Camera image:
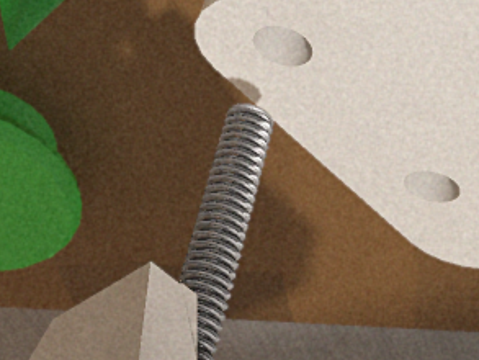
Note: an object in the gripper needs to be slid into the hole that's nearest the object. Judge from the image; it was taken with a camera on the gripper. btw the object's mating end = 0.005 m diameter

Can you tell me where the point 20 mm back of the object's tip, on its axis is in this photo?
(199, 304)

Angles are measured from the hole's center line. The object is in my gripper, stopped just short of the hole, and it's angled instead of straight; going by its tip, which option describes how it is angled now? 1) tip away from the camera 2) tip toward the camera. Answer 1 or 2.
2

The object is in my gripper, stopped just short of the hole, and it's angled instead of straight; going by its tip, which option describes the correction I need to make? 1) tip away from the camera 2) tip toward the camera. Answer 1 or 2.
1

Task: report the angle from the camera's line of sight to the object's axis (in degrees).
60 degrees

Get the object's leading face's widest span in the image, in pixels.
48 px

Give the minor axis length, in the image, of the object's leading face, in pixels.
24 px

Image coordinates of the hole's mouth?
(282, 46)

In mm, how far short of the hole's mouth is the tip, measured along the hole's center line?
6.4 mm

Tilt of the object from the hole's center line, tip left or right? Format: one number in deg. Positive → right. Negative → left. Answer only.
-3

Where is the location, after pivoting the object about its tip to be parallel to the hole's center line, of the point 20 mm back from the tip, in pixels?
(190, 297)

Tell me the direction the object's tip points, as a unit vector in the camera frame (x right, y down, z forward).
[0.26, -0.77, 0.58]

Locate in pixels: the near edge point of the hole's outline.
(288, 28)

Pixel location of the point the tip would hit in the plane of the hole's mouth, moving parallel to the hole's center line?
(267, 67)

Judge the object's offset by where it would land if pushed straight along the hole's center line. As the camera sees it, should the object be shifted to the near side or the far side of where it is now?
the near side

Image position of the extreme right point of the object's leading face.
(274, 122)

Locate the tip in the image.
(251, 116)
